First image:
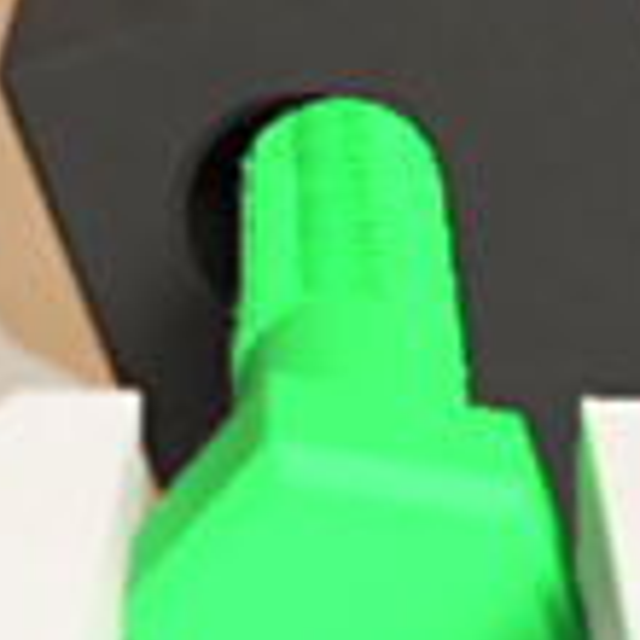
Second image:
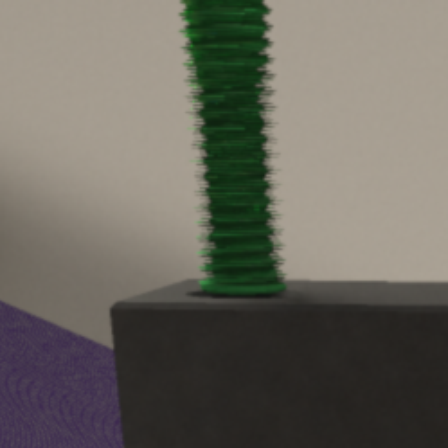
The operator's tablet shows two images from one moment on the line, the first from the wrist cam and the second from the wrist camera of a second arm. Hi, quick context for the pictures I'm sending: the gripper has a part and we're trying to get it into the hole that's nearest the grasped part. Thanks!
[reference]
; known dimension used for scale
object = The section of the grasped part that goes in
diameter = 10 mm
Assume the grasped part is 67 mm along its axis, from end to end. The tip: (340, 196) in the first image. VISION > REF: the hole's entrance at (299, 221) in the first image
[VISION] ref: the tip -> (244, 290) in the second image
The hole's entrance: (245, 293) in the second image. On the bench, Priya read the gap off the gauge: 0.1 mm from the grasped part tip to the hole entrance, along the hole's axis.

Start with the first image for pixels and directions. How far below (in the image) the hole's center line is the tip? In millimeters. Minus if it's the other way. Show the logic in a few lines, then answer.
Tip at (340, 196), hole at (299, 221)
Gap along the axis ≈ 0.1 mm
Pushed straight in, it lands at (340, 195)
Its miss has a component of 25.0 px up in the image
Scale that way ≈ 19.79 px/mm
Offset = 25.0 / 19.79 = 1.3 mm
Answer: -1.3
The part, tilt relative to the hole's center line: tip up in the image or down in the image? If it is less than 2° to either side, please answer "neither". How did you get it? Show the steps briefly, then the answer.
Tip at (340, 196)
50 mm back along its center line: (353, 522)
If it were straight, that would be at (353, 522)
The difference has a component of 0.0 px down in the image
At about 24.72 px/mm, that's 0.0 / 24.72 = 0.0 mm
Its rear end leans asin(0.0 / 50) = 0° that way
Answer: neither
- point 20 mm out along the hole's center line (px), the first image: (300, 334)
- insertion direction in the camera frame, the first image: [-0.06, -0.39, 0.92]
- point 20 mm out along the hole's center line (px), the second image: (232, 99)
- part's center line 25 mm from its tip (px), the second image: (228, 48)
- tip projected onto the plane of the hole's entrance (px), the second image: (244, 291)
